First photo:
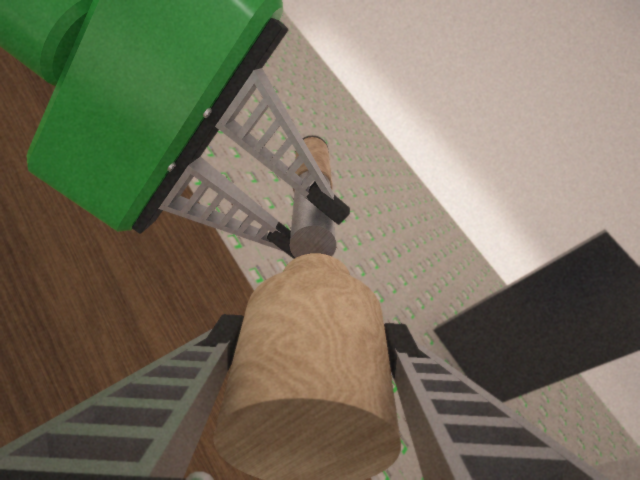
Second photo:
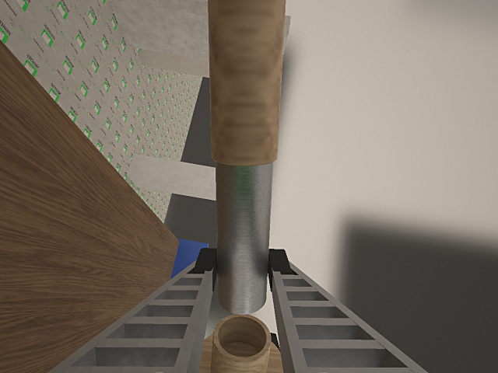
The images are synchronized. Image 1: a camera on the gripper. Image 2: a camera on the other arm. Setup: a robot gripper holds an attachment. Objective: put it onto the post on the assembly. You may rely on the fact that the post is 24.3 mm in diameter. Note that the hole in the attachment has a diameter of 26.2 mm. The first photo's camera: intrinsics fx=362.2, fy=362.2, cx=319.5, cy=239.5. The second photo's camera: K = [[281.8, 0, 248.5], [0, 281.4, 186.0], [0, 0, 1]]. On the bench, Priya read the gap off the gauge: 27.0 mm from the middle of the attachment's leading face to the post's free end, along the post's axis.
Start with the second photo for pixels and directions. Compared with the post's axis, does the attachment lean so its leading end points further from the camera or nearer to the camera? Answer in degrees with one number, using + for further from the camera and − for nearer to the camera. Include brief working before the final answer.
Leading end at (242, 335)
20 mm back along its center line: (239, 362)
If it were straight, that would be at (241, 362)
The difference has a component of 0.1 px nearer to the camera
At about 1.64 px/mm, that's 0.1 / 1.64 = 0.1 mm
Its rear end leans asin(0.1 / 20) = 0° that way
Answer: 0

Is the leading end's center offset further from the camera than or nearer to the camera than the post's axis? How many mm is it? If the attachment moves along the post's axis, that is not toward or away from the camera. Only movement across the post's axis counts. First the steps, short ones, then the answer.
The second photo: leading end at (242, 335), post at (242, 296)
The first photo: leading end at (316, 280), post at (313, 245)
Let g be the gap along the axis, d the offset away from the second photo's camera, and s the offset to the right in the second photo
s ≈ 0.4 mm
In the second photo it looks 19.6 mm out along the axis: 0.76 g - 0.65 d = 19.6
In the first photo it looks 15.6 mm out along the axis: 0.56 g + 0.53 d - 0.63 s = 15.6
Solving: g = 27.0 mm, d = 1.4 mm
Answer: Further, 1.4 mm

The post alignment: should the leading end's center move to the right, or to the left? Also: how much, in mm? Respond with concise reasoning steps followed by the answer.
Leading end at (242, 335), post at (242, 296)
Gap along the axis ≈ 27.0 mm
Pushed straight on, it lands at (243, 294)
Its miss has a component of 0.8 px to the right
Scale that way ≈ 1.98 px/mm
Offset = 0.8 / 1.98 = 0.4 mm
Answer: Left, 0.4 mm

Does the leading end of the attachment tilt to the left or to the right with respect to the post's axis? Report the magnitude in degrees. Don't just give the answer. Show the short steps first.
Leading end at (242, 335)
20 mm back along its center line: (239, 362)
If it were straight, that would be at (241, 362)
The difference has a component of 2.6 px to the left
At about 1.78 px/mm, that's 2.6 / 1.78 = 1.5 mm
Its rear end leans asin(1.5 / 20) = 4° that way, so its leading end points to the right
Answer: Right, 4°
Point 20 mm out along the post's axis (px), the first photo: (313, 269)
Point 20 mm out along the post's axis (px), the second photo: (241, 327)
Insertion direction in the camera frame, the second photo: [0.02, -0.94, -0.33]
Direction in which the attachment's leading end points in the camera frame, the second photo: [0.09, -0.94, -0.33]
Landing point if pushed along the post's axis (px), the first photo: (315, 246)

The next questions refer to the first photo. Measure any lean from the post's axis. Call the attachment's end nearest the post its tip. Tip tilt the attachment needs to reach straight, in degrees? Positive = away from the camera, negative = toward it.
+3°

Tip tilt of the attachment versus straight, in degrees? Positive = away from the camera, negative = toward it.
-3°
